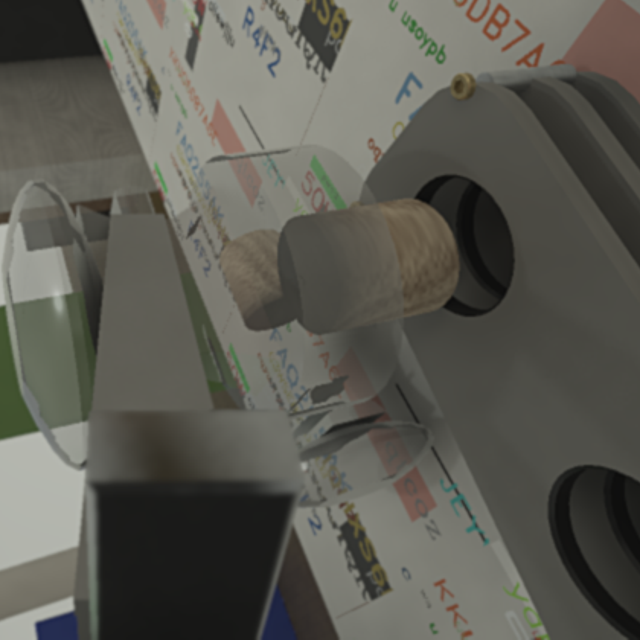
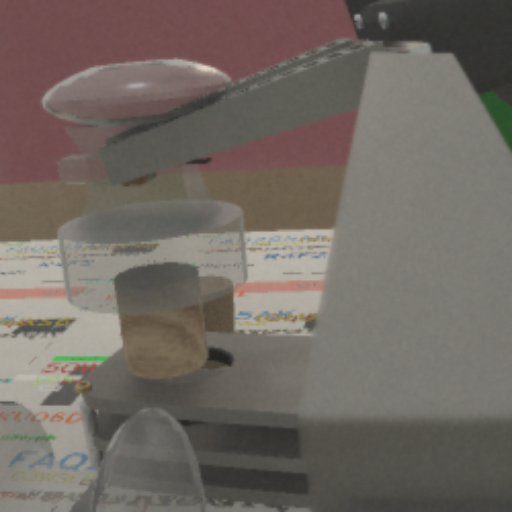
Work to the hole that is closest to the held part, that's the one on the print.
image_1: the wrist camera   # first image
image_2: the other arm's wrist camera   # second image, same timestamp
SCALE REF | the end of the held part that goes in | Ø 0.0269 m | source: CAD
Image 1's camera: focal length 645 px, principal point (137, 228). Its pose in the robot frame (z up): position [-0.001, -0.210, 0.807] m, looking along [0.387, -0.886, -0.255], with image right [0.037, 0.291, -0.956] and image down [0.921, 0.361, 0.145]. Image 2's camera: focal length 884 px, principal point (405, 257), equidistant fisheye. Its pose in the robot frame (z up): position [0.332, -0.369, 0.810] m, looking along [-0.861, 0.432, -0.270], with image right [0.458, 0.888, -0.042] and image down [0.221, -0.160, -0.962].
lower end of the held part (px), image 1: (418, 254)
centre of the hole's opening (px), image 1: (455, 245)
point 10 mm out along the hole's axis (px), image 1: (417, 252)
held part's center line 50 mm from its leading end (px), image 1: (223, 290)
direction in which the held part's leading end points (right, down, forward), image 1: [0.96, -0.15, 0.25]
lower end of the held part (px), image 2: (167, 362)
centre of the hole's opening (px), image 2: (185, 364)
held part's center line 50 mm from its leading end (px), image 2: (148, 211)
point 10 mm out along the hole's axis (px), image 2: (182, 335)
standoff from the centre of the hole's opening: 3.5 mm
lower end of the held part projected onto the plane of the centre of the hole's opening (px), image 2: (169, 372)
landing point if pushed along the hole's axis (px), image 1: (431, 252)
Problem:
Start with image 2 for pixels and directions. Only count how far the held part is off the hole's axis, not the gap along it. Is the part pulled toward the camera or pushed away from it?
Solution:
pulled
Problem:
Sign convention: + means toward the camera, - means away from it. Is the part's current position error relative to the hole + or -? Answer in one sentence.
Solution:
The error is +.
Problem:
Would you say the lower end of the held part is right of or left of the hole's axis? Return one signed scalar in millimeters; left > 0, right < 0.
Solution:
5.9
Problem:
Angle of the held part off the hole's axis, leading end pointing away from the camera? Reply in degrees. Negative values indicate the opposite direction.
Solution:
0
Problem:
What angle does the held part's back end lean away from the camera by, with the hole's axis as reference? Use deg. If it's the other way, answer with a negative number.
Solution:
0
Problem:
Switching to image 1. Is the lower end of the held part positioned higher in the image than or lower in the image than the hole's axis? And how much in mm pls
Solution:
lower, 0.5 mm
